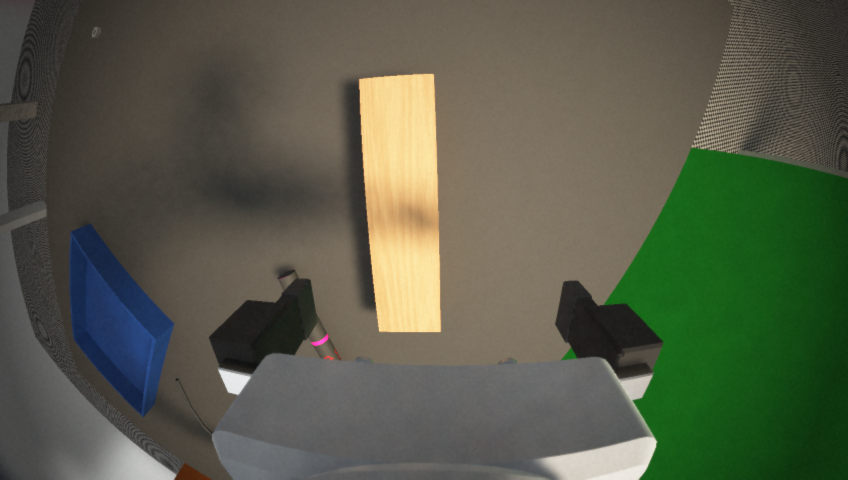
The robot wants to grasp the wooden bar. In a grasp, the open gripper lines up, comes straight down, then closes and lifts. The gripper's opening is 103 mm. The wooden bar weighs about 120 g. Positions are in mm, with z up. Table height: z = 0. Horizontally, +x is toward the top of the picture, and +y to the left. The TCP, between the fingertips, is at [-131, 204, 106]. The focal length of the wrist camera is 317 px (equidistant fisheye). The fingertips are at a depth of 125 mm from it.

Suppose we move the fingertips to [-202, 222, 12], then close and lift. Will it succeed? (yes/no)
yes
